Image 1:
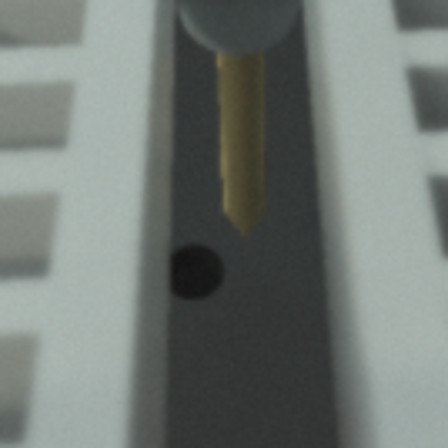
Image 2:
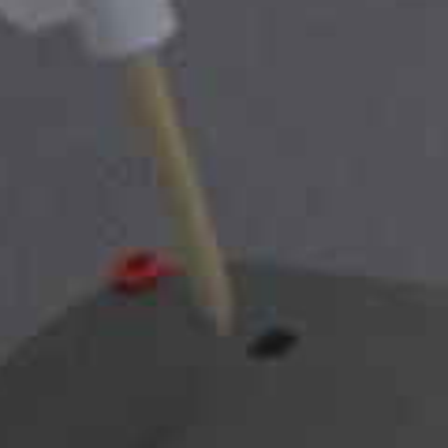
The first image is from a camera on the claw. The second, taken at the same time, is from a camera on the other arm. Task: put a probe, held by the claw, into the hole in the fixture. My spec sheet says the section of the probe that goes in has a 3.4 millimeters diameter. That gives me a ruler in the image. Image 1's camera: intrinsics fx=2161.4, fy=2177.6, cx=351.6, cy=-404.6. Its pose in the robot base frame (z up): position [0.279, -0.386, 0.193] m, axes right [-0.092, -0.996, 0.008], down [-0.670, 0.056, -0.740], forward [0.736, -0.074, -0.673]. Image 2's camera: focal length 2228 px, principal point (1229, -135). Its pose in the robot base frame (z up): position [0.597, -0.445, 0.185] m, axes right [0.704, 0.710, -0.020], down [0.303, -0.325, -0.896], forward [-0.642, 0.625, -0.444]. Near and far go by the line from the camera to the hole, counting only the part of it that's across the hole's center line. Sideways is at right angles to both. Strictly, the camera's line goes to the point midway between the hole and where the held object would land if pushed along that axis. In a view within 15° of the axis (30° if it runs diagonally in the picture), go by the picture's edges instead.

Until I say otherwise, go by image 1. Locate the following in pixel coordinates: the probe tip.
(245, 234)
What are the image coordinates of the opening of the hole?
(194, 272)
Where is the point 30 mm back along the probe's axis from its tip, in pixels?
(240, 49)
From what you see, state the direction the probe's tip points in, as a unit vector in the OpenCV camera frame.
[-0.02, 0.67, 0.75]
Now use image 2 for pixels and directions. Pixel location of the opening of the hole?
(271, 344)
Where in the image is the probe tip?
(225, 334)
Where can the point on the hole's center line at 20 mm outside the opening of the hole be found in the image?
(233, 196)
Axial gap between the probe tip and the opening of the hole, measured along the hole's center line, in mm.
4 mm
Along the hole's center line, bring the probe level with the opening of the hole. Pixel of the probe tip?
(234, 365)
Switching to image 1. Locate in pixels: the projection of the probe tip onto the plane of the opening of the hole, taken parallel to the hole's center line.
(247, 261)
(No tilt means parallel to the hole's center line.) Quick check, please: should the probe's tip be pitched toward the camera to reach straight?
Yes
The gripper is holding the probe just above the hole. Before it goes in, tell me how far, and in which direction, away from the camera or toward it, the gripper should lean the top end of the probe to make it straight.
6 degrees, away from the camera
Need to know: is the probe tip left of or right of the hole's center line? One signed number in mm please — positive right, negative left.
5
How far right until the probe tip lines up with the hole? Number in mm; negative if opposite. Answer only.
-5
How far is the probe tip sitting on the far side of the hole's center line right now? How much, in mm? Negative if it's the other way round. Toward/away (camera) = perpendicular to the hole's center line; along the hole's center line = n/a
1
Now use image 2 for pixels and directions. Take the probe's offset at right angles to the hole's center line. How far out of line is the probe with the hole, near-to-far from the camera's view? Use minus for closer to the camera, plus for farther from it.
-2 mm
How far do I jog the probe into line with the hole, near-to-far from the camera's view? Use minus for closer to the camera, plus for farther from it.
+2 mm
